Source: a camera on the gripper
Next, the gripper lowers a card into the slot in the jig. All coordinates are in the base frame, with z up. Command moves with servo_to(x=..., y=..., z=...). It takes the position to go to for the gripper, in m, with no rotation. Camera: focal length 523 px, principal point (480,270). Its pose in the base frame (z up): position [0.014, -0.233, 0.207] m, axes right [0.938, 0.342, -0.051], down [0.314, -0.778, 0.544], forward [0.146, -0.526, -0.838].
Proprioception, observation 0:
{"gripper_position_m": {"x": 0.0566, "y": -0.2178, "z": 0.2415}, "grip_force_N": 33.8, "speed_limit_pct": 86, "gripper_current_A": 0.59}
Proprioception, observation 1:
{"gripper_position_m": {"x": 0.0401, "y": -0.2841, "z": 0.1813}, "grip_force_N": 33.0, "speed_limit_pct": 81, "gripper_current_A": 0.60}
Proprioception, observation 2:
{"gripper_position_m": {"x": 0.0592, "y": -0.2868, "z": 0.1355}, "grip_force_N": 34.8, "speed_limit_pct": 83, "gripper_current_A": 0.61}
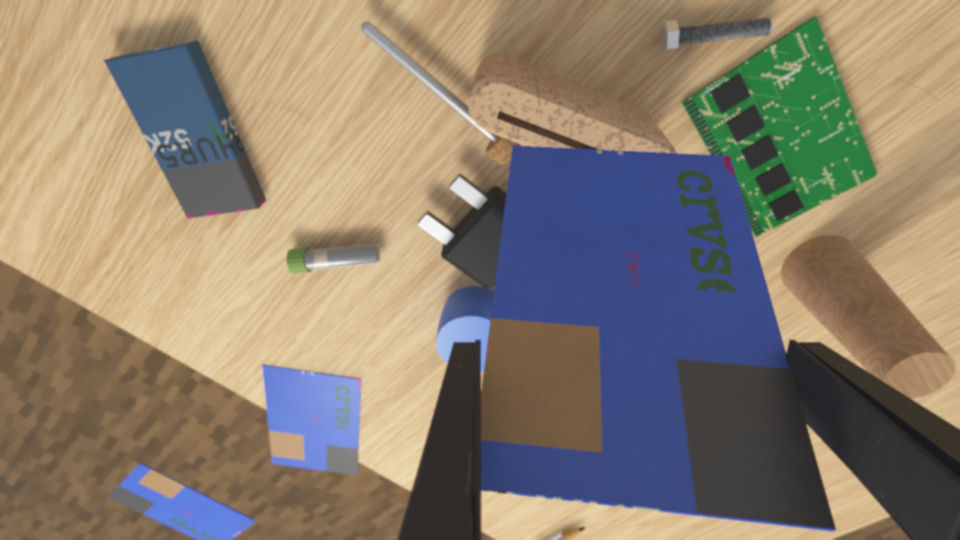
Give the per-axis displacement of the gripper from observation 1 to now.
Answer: {"x": 0.0191, "y": -0.0027, "z": -0.0458}
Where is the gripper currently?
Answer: {"x": 0.0592, "y": -0.2868, "z": 0.1355}
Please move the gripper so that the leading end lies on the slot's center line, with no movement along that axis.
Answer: servo_to(x=0.0582, y=-0.2999, z=0.1355)
